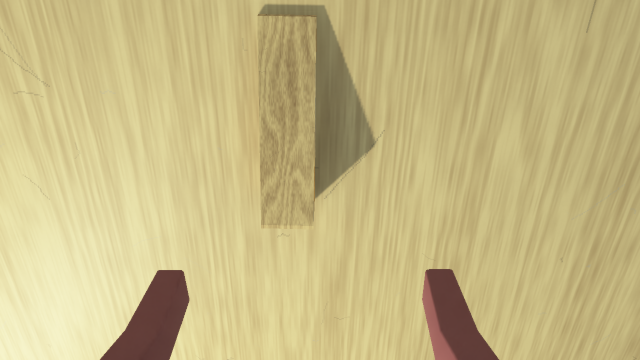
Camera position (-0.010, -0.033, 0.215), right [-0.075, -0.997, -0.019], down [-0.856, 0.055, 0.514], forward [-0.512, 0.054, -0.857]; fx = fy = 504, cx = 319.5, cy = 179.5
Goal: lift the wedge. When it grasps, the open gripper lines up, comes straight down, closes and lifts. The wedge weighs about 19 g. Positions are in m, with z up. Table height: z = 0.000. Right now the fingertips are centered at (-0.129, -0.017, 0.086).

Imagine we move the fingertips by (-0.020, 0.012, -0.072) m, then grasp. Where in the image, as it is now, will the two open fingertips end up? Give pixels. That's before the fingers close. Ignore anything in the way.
(207, 215) and (374, 215)

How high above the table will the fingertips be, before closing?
0.014 m

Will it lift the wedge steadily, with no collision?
Yes.
